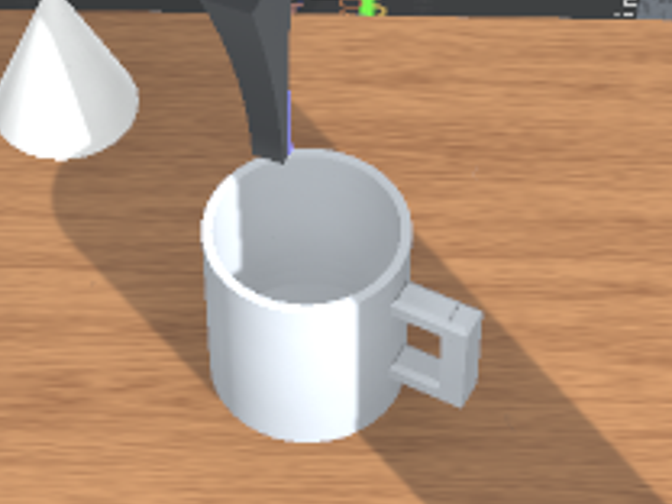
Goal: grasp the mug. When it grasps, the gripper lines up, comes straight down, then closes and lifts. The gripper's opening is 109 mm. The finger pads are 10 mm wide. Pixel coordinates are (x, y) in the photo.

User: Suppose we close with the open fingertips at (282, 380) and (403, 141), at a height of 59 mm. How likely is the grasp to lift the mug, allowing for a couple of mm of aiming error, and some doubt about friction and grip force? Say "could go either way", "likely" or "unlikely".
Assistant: likely
